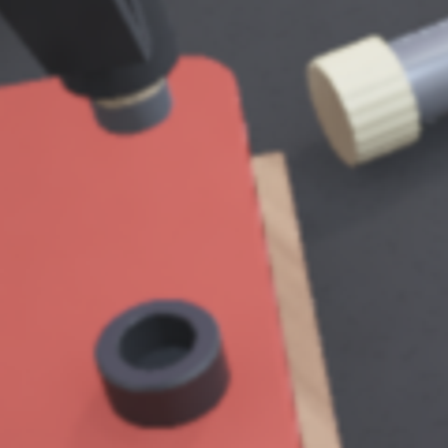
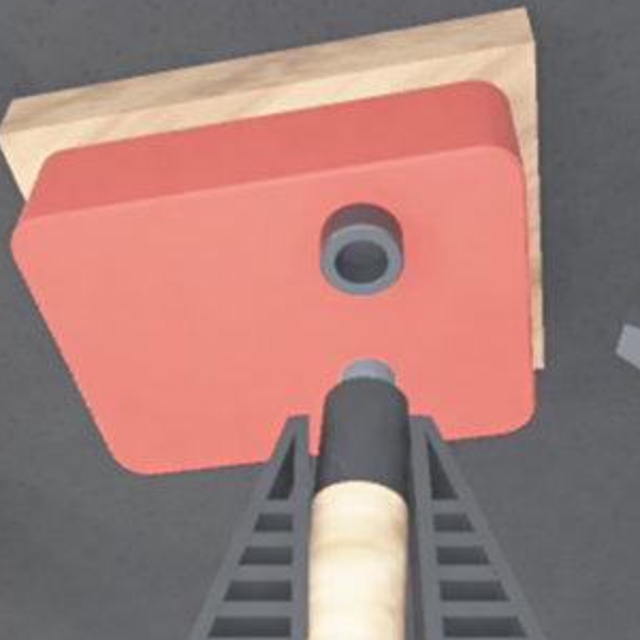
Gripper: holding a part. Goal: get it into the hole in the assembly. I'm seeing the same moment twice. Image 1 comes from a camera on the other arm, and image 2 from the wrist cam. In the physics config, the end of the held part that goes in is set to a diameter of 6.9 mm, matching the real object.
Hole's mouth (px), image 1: (156, 340)
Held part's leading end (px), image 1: (135, 112)
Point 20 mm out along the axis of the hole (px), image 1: (112, 185)
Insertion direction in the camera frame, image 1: [0.05, 0.68, 0.73]
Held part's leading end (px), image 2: (368, 377)
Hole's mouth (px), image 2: (361, 263)
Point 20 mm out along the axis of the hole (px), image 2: (362, 355)
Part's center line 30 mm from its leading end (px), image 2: (354, 586)
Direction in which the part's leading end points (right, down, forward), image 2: [0.08, -0.78, 0.62]
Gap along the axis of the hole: 29 mm
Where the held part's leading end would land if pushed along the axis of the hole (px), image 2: (366, 240)
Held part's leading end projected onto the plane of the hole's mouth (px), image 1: (196, 342)
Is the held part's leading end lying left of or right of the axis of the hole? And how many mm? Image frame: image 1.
Right, 4 mm
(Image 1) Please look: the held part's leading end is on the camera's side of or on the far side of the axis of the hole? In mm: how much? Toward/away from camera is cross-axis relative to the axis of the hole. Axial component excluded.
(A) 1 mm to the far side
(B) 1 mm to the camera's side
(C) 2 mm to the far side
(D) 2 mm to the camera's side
D
